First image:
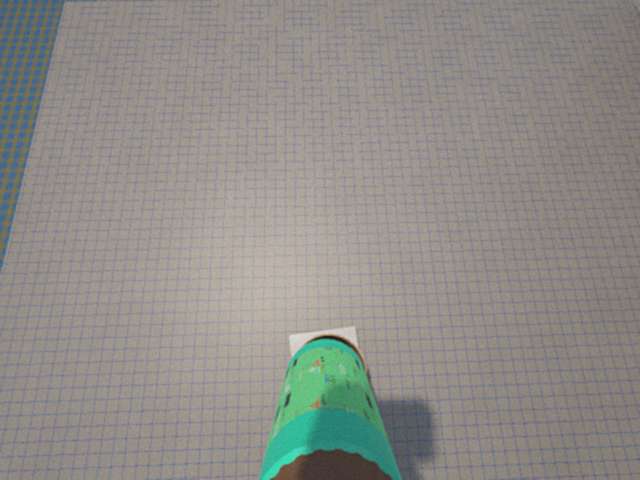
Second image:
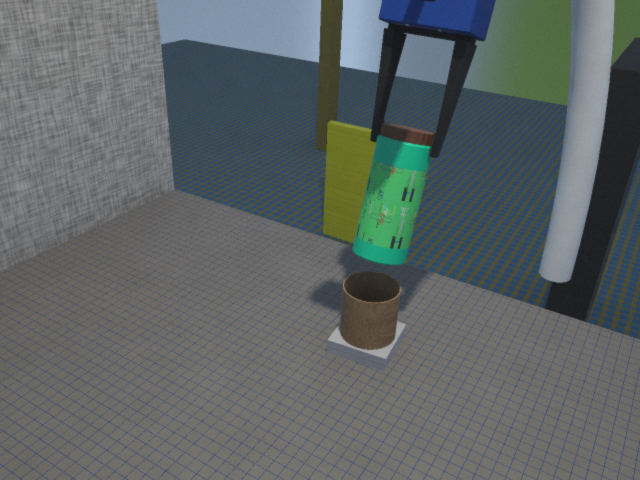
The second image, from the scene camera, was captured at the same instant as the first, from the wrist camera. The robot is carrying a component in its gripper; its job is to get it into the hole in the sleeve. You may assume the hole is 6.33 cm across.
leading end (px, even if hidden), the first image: (325, 378)
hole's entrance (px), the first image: (329, 372)
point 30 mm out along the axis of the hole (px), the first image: (331, 376)
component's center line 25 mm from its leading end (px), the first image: (325, 393)
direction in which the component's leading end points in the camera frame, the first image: [0.00, 0.00, 1.00]
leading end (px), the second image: (378, 256)
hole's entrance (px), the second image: (371, 286)
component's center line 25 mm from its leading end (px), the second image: (383, 234)
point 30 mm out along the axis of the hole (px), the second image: (373, 263)
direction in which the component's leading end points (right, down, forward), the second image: [-0.20, 0.94, 0.27]
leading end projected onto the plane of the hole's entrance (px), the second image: (375, 287)
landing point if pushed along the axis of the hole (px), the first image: (323, 372)
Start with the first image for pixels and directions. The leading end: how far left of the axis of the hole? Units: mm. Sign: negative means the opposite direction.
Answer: 5
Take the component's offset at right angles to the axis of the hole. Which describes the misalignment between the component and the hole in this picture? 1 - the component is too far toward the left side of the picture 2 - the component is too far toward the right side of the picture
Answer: 1
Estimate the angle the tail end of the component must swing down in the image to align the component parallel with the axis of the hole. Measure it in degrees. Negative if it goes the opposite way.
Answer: -16
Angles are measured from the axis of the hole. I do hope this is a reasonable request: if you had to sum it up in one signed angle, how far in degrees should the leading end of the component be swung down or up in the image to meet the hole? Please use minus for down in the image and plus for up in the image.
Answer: -16°
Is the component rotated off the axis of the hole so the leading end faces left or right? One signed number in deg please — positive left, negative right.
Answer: -1
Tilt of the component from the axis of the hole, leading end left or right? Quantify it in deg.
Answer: 1 deg right
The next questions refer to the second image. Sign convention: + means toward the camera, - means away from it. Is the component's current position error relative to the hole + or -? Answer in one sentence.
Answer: The error is +.
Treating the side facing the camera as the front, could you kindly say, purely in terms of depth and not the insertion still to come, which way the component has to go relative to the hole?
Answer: Toward the back
